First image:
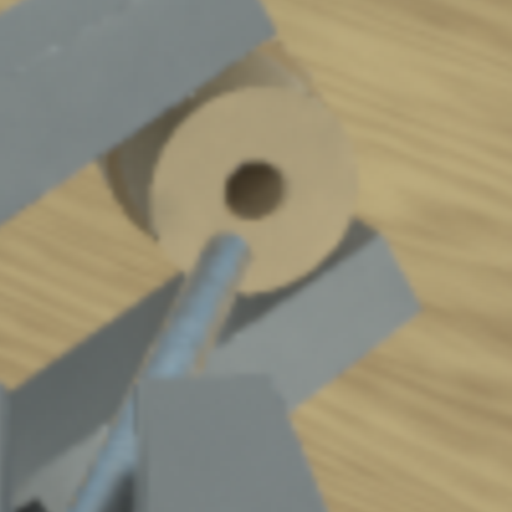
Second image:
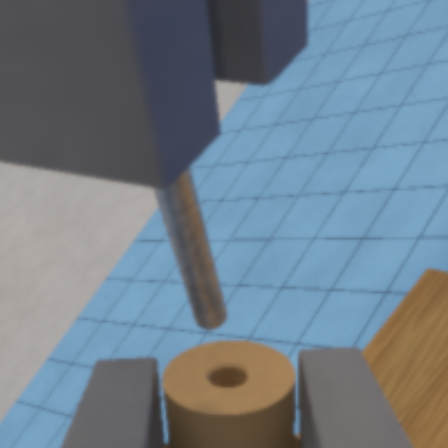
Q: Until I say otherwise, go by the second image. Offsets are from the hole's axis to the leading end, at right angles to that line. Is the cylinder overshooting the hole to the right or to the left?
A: left

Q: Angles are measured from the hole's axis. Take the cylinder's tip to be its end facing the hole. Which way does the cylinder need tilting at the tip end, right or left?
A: Left

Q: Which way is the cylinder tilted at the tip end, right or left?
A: Right

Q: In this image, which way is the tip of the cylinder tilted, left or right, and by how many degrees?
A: Right, 7 degrees

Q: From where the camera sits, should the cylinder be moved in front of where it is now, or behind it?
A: behind

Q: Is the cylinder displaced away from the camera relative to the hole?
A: No

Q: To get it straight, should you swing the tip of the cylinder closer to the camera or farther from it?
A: closer
